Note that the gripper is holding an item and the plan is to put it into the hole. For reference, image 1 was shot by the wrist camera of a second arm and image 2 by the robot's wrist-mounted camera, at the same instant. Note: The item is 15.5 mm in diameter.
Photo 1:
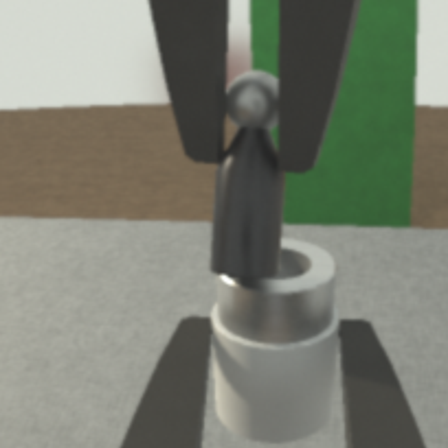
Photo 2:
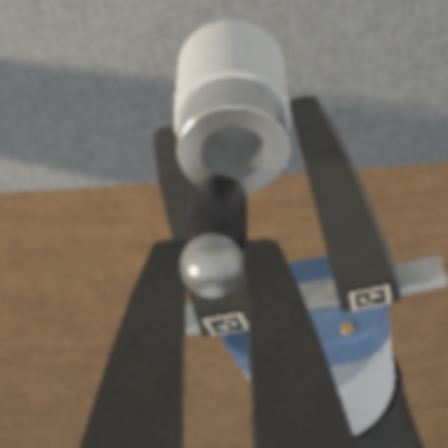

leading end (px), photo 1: (244, 273)
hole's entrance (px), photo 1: (276, 262)
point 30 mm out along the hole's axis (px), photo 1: (278, 143)
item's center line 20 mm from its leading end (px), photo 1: (250, 184)
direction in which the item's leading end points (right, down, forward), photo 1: [-0.07, 0.99, 0.09]
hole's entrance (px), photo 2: (233, 153)
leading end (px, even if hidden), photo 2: (218, 201)
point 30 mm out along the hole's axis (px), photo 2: (235, 234)
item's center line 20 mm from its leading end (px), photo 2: (215, 231)
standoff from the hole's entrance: 3.3 mm
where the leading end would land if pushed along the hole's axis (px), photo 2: (218, 193)
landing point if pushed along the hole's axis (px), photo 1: (244, 286)
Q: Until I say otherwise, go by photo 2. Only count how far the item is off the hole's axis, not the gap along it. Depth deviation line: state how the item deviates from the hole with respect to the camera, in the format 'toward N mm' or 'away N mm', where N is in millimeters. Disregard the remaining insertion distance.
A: away 13.5 mm
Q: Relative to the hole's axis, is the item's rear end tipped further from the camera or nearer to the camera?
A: nearer
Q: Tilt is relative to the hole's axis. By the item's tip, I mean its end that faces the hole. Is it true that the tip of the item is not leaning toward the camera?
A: Yes
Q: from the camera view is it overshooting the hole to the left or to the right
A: to the left
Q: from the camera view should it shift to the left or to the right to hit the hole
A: to the right
